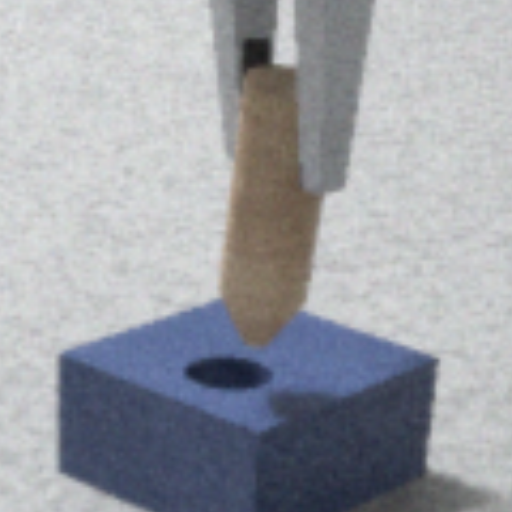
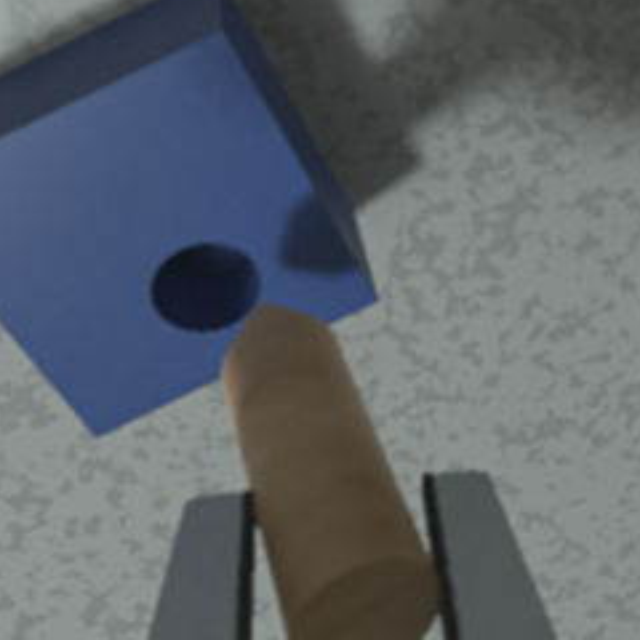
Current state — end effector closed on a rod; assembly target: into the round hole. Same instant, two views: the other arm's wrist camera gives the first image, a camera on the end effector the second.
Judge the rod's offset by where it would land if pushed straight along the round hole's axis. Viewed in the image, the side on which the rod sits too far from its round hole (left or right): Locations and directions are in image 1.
Right
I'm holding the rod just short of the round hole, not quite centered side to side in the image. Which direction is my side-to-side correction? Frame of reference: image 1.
Leftward.
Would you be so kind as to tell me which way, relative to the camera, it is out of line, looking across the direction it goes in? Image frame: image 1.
Toward the camera
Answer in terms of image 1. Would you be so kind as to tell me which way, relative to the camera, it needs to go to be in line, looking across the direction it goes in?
Away from the camera
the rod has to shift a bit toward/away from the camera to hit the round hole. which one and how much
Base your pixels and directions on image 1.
away, 6.1 mm
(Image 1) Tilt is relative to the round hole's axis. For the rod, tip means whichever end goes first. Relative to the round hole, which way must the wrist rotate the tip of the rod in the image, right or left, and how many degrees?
Right, 4 degrees
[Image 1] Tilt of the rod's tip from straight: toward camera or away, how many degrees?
Away, 7°
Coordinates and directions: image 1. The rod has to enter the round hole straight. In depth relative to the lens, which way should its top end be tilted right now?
Away from the lens
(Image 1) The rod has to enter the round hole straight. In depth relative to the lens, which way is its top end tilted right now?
Toward the lens
